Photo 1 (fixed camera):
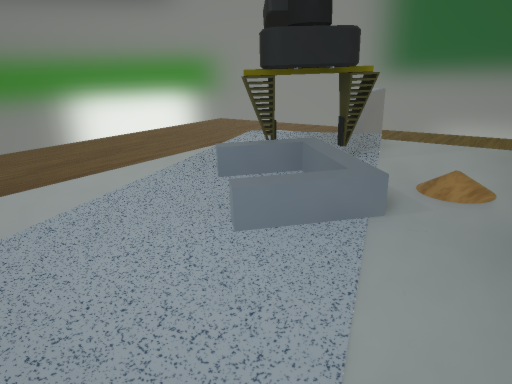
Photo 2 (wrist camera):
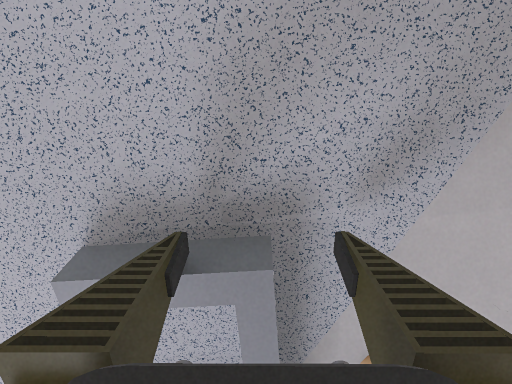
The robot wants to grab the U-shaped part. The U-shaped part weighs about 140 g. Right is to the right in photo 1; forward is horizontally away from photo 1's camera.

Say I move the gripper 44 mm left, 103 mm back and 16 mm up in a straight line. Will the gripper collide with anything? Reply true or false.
true
